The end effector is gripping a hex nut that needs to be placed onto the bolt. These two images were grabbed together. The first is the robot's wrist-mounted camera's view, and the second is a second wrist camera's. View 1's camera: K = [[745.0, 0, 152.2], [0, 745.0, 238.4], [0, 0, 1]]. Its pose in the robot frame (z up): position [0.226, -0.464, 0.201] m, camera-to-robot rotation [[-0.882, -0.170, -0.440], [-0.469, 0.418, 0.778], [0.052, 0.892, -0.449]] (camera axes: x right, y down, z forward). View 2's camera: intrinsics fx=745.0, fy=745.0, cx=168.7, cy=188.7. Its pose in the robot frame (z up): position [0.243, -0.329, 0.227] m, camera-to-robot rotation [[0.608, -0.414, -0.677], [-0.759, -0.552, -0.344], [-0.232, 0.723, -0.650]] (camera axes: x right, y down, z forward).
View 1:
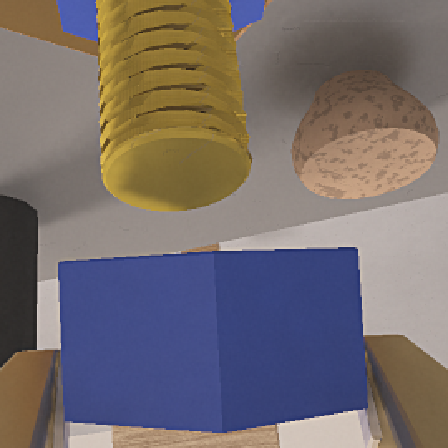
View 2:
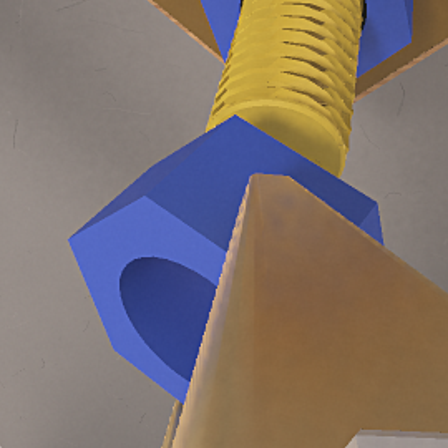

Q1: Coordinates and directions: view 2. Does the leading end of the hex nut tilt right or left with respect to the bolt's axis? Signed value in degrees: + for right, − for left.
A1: 23

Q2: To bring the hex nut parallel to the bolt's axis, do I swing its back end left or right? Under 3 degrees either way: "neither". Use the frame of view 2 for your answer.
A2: Right

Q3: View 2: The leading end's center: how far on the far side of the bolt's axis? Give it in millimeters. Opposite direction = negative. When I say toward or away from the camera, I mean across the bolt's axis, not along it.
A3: 3.1

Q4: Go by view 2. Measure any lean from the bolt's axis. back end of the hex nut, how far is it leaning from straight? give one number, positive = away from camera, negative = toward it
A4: -4°

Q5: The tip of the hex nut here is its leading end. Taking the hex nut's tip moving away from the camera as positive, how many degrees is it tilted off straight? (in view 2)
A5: 4°

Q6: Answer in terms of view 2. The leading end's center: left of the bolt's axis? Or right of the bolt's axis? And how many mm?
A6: Right, 1.9 mm

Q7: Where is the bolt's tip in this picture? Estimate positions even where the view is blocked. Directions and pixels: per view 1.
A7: [176, 177]

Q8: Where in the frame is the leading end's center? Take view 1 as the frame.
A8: [203, 256]

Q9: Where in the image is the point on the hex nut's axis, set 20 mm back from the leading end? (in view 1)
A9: [210, 398]

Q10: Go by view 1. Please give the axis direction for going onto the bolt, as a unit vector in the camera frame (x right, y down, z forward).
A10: [-0.05, -0.89, 0.45]

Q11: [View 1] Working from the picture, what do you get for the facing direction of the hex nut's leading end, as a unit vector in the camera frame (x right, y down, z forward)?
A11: [-0.05, -1.00, 0.06]

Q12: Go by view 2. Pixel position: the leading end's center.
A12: [268, 241]

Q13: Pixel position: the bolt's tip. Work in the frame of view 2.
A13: [272, 157]

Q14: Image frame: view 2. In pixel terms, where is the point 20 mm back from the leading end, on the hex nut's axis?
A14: [192, 328]

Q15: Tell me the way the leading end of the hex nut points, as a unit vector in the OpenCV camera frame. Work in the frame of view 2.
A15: [0.59, -0.55, 0.59]

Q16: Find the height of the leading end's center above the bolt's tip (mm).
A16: 14.8 mm

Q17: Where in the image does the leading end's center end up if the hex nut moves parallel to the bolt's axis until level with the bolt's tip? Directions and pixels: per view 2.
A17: [281, 172]

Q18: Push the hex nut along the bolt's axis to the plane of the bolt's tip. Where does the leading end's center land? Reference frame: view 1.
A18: [194, 168]
